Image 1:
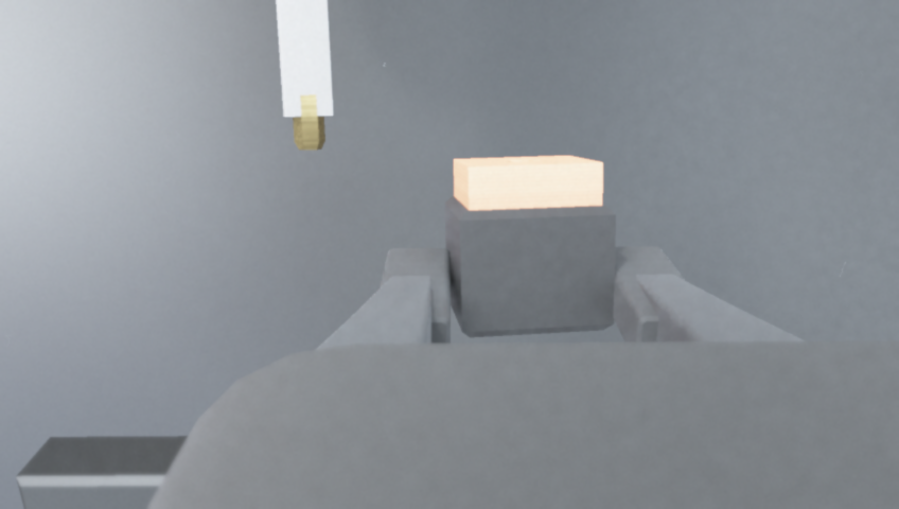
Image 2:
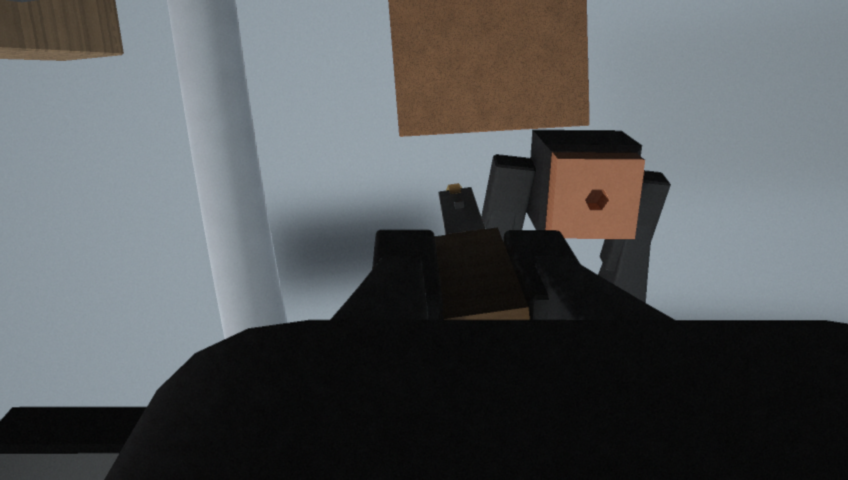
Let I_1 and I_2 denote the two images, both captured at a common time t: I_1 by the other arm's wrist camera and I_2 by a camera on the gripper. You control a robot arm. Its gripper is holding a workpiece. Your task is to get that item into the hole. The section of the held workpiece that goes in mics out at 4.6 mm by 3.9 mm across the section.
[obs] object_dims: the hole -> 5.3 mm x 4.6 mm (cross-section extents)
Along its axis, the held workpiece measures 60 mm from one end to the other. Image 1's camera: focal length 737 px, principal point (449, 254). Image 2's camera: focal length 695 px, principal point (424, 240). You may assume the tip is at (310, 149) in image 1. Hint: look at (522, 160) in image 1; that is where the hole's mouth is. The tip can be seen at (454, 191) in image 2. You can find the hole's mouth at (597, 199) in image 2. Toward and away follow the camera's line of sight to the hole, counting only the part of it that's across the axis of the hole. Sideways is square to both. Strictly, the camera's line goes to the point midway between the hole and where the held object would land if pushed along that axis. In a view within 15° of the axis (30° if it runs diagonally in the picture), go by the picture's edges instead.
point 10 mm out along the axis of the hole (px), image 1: (522, 92)

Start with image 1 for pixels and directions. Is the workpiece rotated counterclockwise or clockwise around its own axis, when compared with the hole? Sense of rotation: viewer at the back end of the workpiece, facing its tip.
counterclockwise

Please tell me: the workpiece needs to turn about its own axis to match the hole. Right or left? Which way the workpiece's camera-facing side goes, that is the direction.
left
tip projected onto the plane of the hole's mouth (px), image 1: (311, 166)
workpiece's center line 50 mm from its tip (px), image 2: (479, 292)
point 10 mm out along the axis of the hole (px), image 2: (610, 214)
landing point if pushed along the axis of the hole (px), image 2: (453, 187)
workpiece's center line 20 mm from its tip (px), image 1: (301, 8)
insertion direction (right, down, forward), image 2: [-0.03, -0.36, 0.93]

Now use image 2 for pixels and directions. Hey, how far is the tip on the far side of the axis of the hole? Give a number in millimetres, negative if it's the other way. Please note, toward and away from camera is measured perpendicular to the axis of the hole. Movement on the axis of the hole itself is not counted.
-18.6

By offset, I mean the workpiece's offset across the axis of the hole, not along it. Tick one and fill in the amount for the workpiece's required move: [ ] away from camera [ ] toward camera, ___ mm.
Away from camera, 18.6 mm
